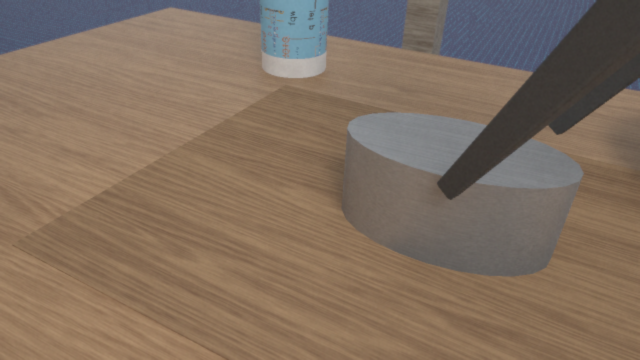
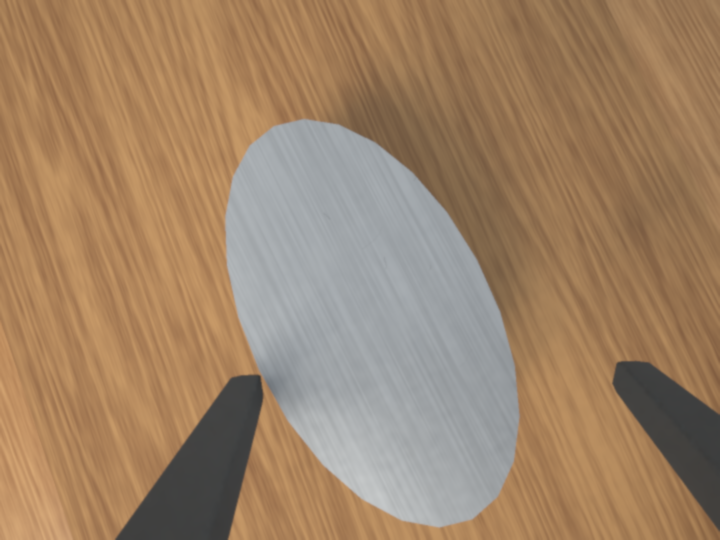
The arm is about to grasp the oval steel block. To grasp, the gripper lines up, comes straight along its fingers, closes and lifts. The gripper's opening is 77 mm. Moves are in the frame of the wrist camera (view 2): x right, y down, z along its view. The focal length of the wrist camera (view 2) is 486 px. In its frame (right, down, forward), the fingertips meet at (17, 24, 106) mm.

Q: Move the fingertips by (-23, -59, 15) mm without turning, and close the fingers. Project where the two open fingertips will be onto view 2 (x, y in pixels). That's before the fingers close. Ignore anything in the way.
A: (182, 138) and (488, 126)

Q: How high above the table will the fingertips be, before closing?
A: 30 mm

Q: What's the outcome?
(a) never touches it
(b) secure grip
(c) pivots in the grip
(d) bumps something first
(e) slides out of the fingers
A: e
